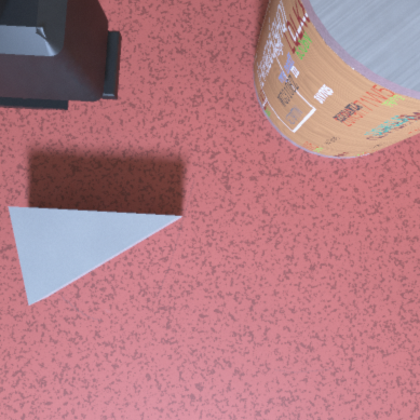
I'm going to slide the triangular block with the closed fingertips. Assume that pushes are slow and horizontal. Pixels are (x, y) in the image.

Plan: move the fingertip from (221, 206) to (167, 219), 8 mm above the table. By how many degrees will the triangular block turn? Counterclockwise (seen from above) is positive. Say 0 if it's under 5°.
0
